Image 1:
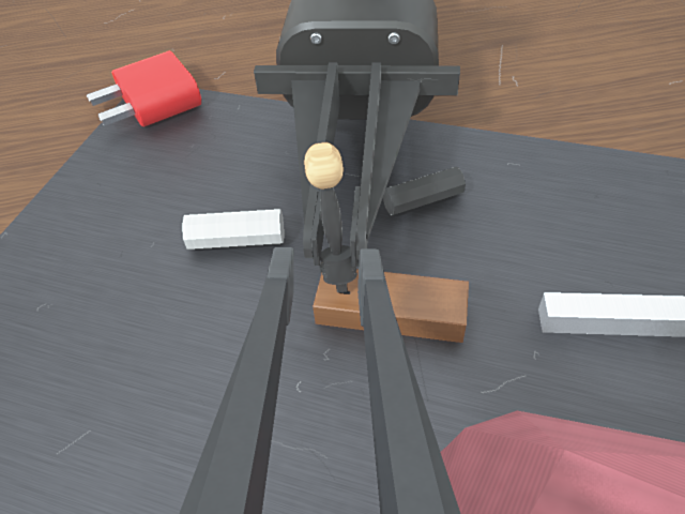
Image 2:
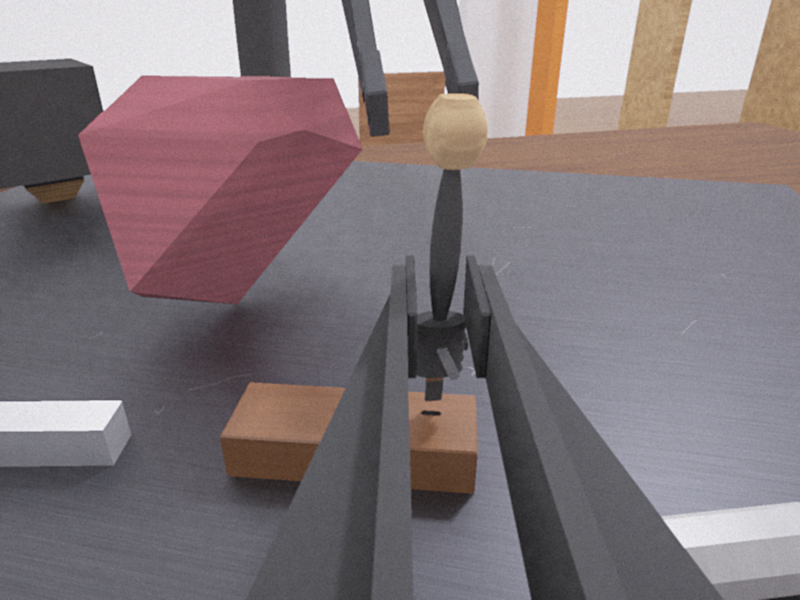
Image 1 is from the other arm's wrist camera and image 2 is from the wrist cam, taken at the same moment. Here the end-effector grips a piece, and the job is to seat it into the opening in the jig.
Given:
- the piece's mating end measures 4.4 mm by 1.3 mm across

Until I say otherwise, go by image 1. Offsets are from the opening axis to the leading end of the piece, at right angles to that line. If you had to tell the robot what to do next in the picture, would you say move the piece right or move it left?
I'd say move it right.
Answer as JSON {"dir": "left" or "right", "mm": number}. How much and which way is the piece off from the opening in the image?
{"dir": "left", "mm": 0.7}
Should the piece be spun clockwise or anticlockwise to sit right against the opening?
clockwise
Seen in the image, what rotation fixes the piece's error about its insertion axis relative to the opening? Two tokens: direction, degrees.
clockwise 17
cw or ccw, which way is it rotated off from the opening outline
ccw
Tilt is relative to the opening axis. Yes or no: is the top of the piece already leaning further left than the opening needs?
yes
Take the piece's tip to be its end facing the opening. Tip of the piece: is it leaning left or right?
Right.
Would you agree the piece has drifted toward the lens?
Yes
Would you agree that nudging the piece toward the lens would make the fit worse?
Yes
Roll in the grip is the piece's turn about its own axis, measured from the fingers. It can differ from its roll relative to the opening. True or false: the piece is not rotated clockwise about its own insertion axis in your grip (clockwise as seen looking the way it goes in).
True
